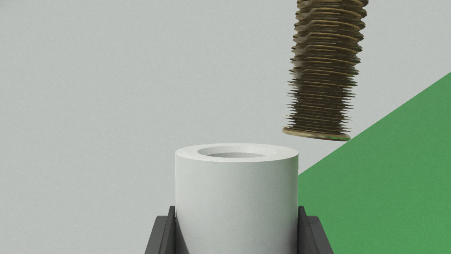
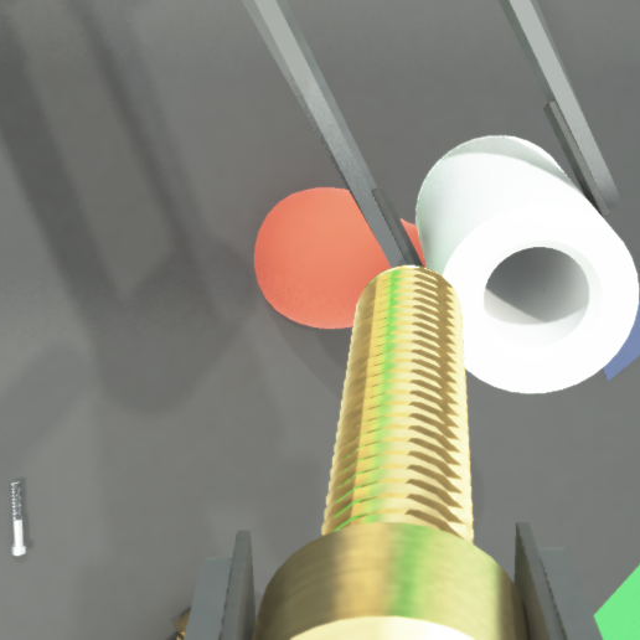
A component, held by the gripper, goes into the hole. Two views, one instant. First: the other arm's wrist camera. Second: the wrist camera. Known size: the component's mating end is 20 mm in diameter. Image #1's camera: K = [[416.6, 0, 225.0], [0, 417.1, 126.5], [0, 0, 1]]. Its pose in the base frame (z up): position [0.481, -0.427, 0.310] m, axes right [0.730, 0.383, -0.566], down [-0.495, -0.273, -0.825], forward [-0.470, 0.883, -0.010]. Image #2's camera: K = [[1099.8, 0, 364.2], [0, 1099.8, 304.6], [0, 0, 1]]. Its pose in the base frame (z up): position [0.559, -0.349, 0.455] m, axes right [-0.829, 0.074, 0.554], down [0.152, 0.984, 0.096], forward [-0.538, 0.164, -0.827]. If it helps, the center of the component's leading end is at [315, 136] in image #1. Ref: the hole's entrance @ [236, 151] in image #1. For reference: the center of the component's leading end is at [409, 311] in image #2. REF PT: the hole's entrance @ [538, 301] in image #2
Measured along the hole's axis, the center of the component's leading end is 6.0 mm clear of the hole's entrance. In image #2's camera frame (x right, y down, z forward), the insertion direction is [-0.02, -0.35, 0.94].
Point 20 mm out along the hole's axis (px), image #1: [236, 87]
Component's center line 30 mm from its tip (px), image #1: [328, 30]
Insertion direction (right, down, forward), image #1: [0.00, 1.00, 0.10]
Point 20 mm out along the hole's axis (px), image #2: [558, 340]
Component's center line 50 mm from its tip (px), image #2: [401, 459]
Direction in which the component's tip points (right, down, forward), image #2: [0.06, -0.42, 0.90]
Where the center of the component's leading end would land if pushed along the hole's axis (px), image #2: [407, 300]
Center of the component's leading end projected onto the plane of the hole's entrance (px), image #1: [314, 157]

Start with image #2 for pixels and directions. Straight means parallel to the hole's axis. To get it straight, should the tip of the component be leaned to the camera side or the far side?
Lean it 3.0° to the far side.

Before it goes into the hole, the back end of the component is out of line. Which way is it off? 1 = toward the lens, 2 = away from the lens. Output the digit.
2

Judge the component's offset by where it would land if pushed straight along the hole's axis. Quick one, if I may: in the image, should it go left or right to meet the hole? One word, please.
right

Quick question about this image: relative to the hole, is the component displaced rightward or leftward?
It's displaced leftward.

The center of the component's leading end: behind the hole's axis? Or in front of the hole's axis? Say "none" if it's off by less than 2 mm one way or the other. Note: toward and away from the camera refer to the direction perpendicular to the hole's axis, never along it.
In front

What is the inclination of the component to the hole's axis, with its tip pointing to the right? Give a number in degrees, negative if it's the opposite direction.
+6.0

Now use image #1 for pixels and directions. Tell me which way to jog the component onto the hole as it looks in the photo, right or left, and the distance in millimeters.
Left, 23 millimeters
